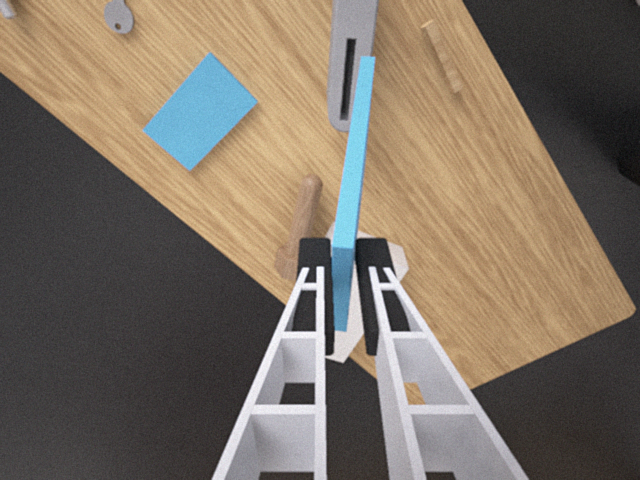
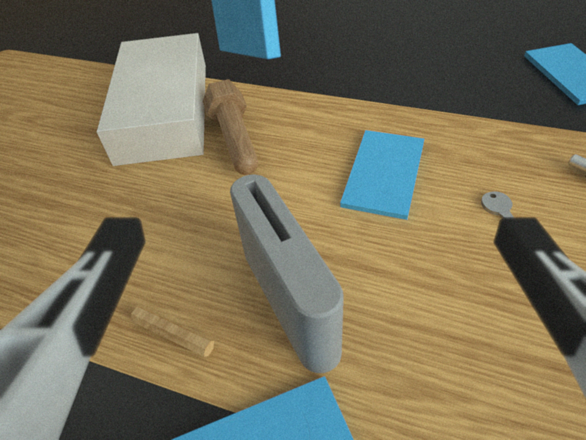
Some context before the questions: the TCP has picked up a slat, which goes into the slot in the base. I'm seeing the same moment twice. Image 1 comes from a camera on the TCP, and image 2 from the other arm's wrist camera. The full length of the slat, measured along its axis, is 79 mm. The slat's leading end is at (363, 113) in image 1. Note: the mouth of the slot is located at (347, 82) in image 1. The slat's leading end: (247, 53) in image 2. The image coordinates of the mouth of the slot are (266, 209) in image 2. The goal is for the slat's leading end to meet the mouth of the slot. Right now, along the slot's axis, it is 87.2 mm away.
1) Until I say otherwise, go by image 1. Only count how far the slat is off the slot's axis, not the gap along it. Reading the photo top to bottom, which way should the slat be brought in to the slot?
Toward the bottom
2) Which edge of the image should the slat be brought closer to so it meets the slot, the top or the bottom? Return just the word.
bottom
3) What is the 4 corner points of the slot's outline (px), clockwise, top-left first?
(347, 38), (356, 39), (348, 121), (339, 120)
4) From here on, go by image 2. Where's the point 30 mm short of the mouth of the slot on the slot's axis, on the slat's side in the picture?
(259, 164)
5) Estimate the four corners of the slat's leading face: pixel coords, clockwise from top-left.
(220, 50), (230, 48), (280, 56), (267, 59)
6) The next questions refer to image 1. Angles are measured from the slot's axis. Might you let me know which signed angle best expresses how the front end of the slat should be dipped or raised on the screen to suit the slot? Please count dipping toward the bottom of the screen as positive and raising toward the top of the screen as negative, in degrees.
+20°
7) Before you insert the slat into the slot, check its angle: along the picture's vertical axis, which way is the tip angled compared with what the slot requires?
Up
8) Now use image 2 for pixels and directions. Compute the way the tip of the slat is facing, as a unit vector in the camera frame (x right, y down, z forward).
[0.10, 0.89, 0.45]
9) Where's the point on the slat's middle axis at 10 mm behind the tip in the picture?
(242, 22)
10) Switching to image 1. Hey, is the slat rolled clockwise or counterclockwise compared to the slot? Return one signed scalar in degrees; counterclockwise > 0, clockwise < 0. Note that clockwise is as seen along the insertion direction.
4
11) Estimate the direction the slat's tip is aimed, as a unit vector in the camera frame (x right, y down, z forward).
[0.14, -0.80, 0.59]
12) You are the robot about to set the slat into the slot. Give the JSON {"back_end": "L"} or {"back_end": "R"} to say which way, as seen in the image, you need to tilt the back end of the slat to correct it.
{"back_end": "R"}
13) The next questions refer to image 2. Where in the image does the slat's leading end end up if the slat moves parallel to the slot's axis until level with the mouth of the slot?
(271, 218)
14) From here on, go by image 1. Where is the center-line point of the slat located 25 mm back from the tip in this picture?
(358, 157)
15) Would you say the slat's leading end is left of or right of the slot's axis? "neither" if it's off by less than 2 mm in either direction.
neither
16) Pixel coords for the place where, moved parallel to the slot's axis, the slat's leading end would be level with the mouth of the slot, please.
(349, 69)
